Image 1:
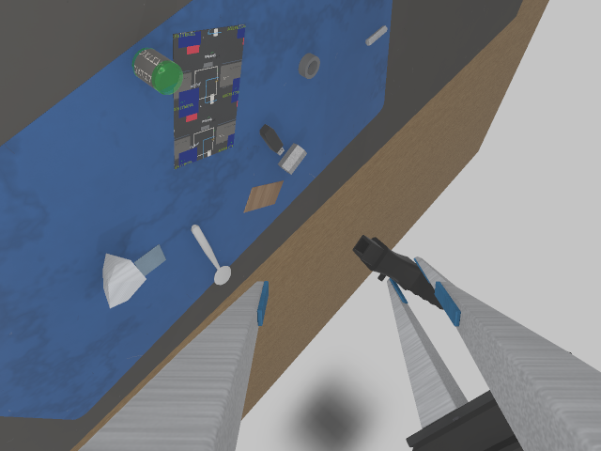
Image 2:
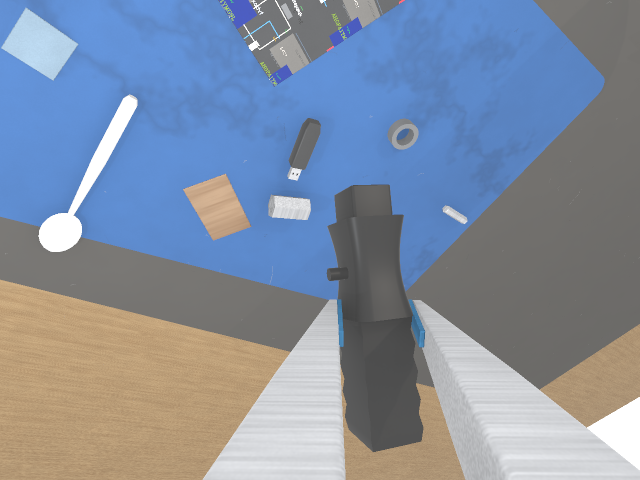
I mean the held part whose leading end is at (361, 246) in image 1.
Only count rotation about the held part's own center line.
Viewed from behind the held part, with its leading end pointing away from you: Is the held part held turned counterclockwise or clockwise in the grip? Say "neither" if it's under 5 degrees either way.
Clockwise
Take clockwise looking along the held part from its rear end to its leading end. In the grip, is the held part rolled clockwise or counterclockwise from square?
Clockwise
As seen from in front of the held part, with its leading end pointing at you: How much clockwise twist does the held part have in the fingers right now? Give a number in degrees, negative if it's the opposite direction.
-18
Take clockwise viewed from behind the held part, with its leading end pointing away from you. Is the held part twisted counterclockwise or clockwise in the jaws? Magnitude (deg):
Clockwise, 18 degrees
